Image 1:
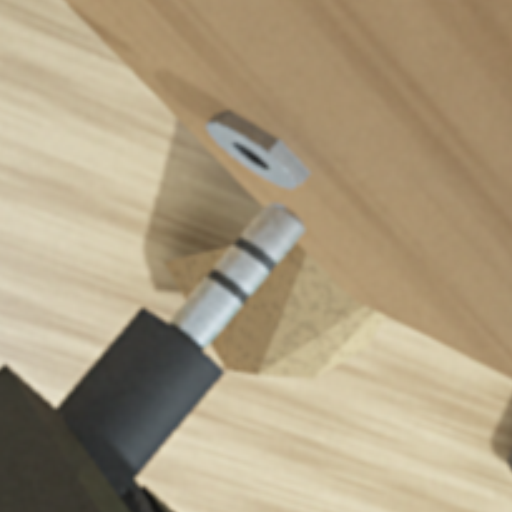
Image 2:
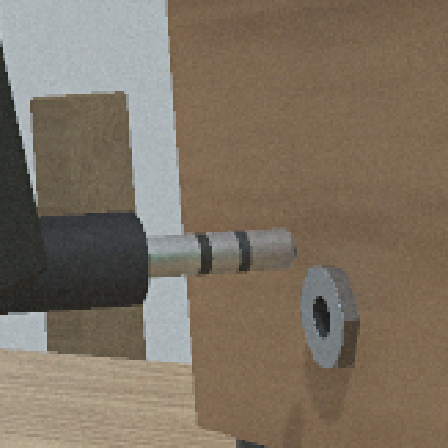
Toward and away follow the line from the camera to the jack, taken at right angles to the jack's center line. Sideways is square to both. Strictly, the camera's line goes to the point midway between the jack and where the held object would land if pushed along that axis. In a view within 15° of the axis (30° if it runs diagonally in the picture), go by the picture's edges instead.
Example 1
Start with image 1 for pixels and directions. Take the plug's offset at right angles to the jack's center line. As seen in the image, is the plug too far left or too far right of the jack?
Too far right

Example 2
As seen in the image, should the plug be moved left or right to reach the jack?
Left

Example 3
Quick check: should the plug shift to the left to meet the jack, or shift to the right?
It should shift to the left.

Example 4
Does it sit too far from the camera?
No.
